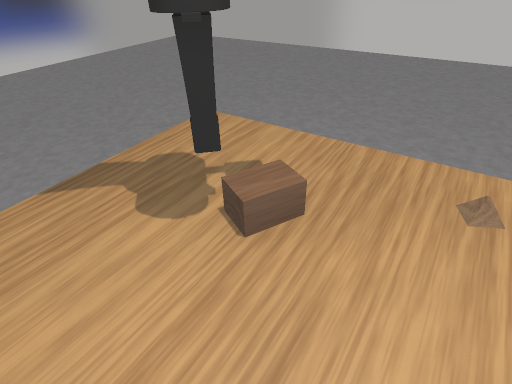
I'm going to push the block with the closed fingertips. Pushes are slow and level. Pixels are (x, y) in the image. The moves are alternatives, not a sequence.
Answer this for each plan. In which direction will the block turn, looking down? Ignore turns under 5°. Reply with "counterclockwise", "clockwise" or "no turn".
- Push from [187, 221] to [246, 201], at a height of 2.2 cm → no turn
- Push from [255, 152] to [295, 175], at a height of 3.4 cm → clockwise
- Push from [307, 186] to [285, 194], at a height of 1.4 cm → no turn
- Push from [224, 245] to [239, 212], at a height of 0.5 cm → clockwise
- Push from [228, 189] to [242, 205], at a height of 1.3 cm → counterclockwise
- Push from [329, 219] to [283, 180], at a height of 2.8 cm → counterclockwise
